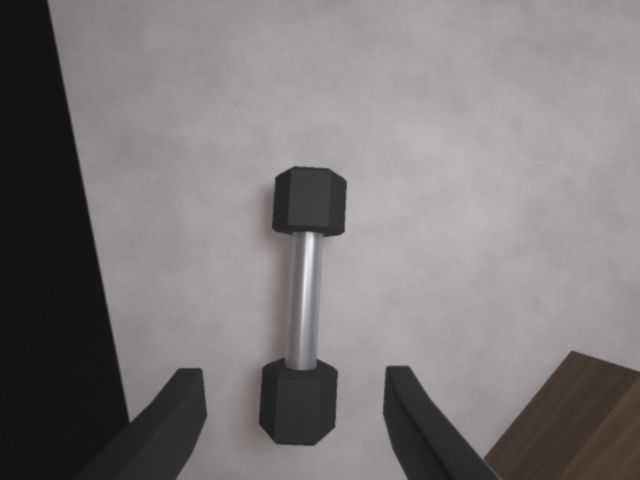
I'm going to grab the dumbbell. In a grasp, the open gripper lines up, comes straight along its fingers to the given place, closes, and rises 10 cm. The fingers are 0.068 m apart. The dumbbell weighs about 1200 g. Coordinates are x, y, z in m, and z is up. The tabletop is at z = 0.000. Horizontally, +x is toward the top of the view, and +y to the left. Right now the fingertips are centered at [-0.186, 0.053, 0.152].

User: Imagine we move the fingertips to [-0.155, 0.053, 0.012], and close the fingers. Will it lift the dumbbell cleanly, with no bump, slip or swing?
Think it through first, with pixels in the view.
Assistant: Open fingertips: [262, 289] and [346, 288]
Their height above the table: 0.012 m
Way in: clear.
The fingers overlap it by 0.030 m from their tips.
Width at the pads: 0.024 m
Once gripped, the pads press on it about 5° from head-on.
Weight: about 1200 g
Center of mass: [304, 298]
The pads can hold that.
Answer: Yes

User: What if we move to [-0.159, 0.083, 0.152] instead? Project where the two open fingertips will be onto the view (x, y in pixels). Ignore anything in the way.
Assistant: [126, 321] and [303, 320]

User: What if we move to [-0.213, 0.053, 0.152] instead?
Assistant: [202, 469] and [385, 466]
